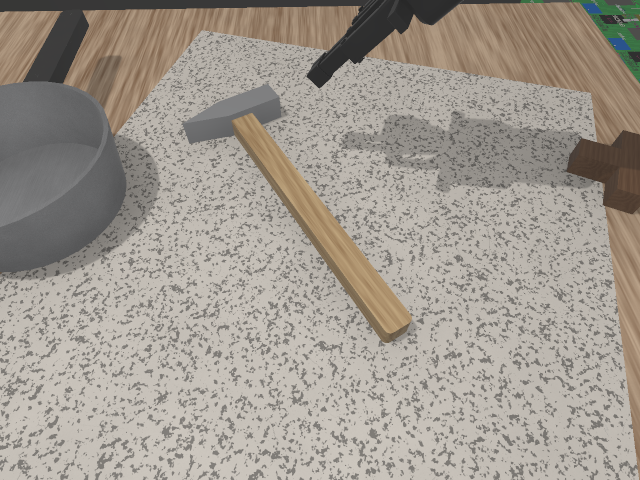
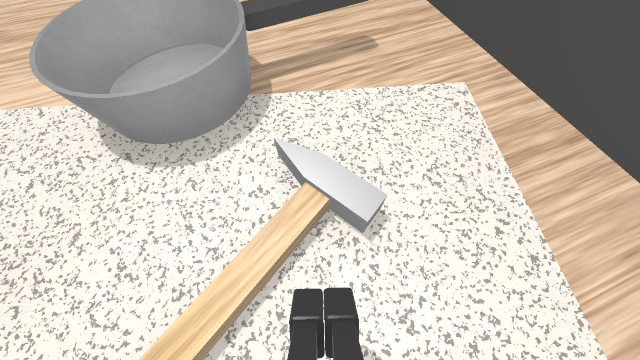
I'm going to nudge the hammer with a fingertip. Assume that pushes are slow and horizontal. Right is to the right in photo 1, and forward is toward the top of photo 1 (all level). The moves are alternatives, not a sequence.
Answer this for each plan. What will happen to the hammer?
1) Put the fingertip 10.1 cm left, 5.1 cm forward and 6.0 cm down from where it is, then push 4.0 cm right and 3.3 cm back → It slides along with almost no turn.
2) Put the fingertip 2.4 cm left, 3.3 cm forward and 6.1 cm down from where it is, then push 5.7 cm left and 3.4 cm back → It slides, and turns clockwise by about 35° (seen from above).
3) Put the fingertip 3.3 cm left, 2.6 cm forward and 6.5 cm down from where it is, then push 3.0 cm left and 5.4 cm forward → It slides, and turns counterclockwise by about 45° (seen from above).
